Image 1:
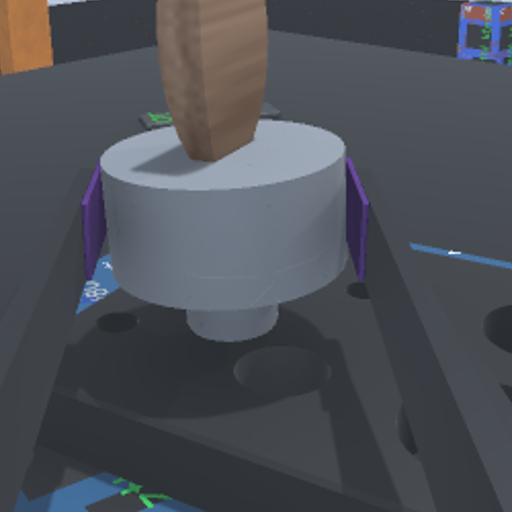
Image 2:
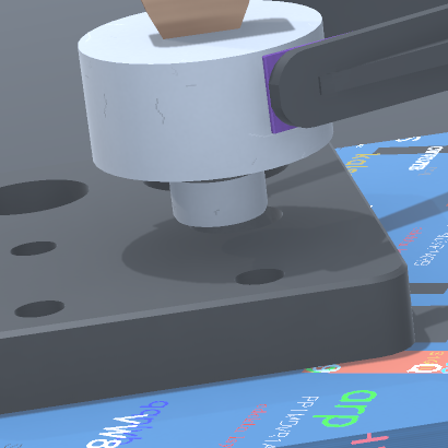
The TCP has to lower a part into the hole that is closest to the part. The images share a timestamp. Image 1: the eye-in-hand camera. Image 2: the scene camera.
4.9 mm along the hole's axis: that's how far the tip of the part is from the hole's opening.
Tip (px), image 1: [232, 320]
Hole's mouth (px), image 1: [282, 370]
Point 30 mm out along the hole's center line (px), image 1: [282, 205]
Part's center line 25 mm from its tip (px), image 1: [224, 187]
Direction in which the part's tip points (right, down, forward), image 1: [0.06, 0.94, 0.34]
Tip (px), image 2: [220, 212]
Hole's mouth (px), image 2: [235, 219]
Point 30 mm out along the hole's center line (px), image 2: [215, 51]
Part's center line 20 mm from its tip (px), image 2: [207, 98]
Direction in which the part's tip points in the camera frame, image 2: [0.11, 0.93, 0.34]
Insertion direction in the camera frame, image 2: [0.12, 0.95, 0.30]
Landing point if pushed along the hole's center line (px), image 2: [224, 239]
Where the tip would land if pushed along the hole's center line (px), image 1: [233, 345]
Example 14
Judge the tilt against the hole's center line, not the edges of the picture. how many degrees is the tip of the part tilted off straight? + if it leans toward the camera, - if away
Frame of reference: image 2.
-2°
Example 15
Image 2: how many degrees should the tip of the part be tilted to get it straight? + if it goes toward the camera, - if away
+2°
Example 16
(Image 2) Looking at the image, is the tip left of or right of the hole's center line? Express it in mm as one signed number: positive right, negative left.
-2.4
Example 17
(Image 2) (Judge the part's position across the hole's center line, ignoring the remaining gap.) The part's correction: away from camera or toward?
Away from the camera.
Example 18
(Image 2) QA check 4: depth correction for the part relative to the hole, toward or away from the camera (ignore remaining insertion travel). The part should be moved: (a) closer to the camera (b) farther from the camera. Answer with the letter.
b
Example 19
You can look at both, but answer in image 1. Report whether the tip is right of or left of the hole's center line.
Left
